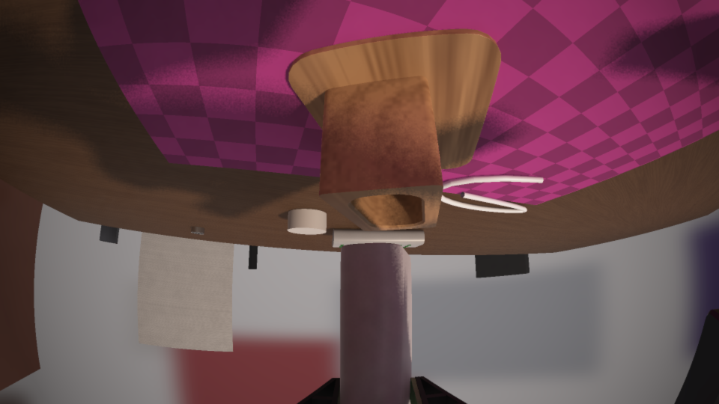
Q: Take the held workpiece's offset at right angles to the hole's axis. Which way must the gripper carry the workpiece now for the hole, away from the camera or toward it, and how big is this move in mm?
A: Toward the camera, 4.4 mm.
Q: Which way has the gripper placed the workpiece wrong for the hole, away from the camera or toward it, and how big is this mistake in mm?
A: Away from the camera, 4.4 mm.
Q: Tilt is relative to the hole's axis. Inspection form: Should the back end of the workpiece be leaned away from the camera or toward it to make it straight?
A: The back end should be leaned 3° away from the camera.
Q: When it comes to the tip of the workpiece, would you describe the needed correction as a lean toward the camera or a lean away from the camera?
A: Toward
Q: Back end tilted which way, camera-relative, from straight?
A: Toward the camera.
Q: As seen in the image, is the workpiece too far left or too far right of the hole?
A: Too far left
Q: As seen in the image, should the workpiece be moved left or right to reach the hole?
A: Right
